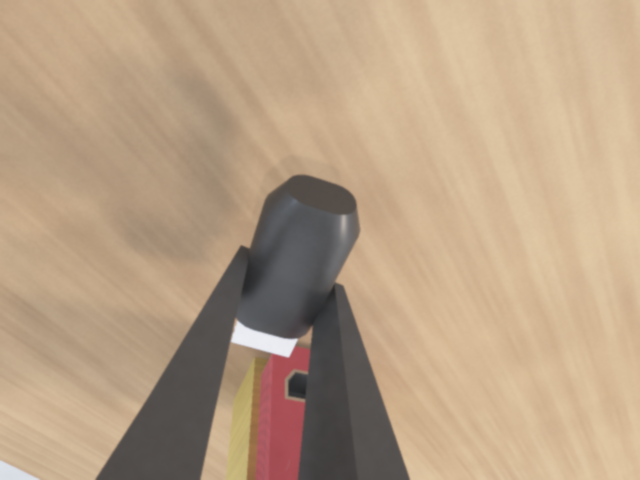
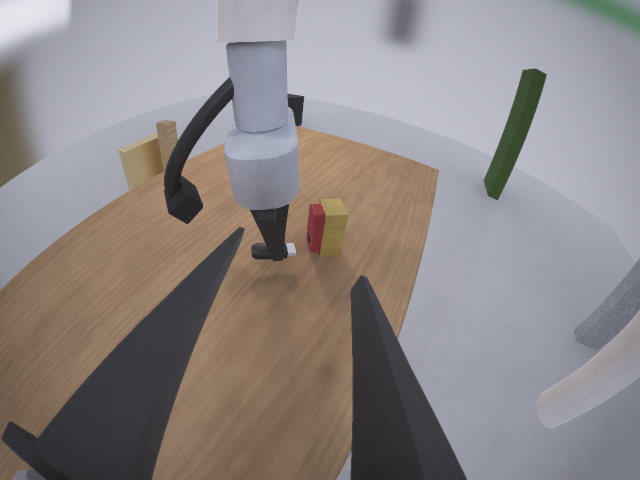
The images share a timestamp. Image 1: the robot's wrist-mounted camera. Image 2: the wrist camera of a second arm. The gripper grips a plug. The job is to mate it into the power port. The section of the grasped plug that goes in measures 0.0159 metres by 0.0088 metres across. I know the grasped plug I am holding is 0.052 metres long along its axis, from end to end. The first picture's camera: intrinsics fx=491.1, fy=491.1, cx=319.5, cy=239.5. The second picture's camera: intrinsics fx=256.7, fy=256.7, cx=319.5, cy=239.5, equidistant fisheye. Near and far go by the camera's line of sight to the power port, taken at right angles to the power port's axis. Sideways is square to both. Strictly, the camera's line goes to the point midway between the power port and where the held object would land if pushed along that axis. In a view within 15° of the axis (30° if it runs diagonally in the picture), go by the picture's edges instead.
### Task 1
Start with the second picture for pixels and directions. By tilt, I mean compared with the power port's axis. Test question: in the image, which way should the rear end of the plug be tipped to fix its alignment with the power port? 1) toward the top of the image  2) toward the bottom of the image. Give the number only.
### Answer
2

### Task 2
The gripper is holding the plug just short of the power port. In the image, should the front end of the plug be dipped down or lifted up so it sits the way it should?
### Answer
up

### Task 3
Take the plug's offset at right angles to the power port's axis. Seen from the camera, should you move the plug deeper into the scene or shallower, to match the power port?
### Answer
Deeper

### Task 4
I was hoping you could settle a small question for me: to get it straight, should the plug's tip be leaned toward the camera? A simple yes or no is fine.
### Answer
Yes

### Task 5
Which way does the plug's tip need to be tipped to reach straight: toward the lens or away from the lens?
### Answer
Toward the lens, by 7°.

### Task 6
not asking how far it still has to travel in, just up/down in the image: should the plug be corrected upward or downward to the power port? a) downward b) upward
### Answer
b
